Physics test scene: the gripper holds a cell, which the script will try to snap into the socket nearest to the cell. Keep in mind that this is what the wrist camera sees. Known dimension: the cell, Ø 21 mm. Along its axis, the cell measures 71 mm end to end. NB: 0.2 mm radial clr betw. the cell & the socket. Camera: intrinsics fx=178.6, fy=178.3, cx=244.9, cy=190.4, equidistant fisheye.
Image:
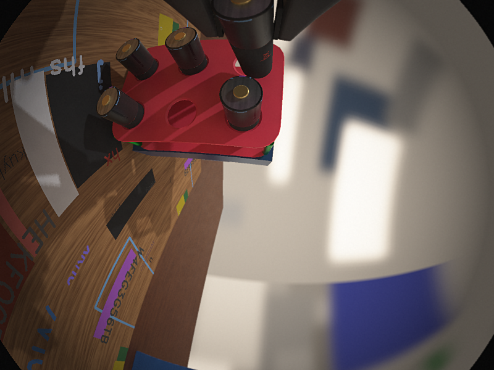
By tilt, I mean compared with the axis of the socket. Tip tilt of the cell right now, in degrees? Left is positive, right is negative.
-5°
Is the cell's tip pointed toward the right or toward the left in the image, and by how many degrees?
Toward the right, 5°
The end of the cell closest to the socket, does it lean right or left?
It leans right.
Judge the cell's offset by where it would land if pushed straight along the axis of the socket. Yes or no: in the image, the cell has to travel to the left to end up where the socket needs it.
Yes
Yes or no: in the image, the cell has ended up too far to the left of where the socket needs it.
No
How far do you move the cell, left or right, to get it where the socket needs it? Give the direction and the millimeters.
4.6 mm left
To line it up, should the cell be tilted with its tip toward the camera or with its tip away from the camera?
Tilt it 17° with its tip toward the camera.
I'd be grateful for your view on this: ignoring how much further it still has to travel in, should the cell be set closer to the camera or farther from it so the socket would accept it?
farther
